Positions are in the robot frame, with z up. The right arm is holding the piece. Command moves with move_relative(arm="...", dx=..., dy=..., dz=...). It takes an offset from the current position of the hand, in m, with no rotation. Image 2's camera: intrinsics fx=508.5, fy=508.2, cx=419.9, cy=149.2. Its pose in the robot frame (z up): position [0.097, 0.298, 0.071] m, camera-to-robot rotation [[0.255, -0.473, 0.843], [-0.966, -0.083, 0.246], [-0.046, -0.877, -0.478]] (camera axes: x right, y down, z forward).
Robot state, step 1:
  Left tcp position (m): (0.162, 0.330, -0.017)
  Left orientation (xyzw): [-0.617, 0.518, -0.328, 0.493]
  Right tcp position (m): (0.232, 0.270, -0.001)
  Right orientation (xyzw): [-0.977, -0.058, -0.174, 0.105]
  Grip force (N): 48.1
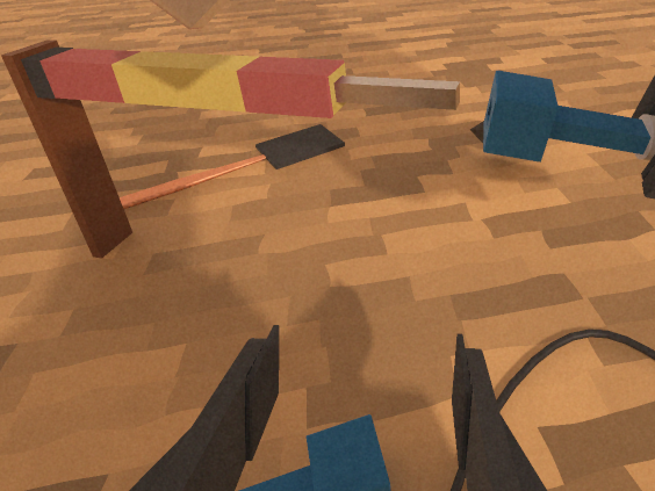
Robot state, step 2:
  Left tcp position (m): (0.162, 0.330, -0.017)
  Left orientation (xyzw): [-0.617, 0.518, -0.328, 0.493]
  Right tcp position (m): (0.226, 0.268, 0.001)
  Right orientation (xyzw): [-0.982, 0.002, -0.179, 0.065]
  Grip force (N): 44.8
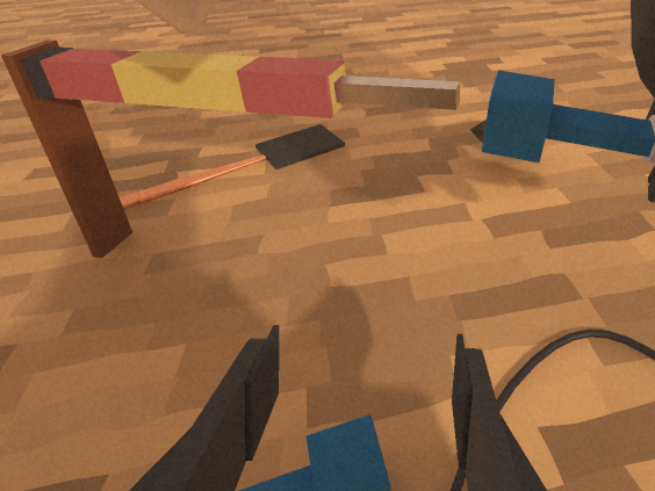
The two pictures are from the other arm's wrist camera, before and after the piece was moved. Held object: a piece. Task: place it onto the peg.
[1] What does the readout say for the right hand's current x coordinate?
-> 0.226
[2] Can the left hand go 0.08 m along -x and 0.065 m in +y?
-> move_relative(arm="left", dx=-0.080, dy=0.065, dz=0.000)
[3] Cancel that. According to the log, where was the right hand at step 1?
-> (0.232, 0.270, -0.001)
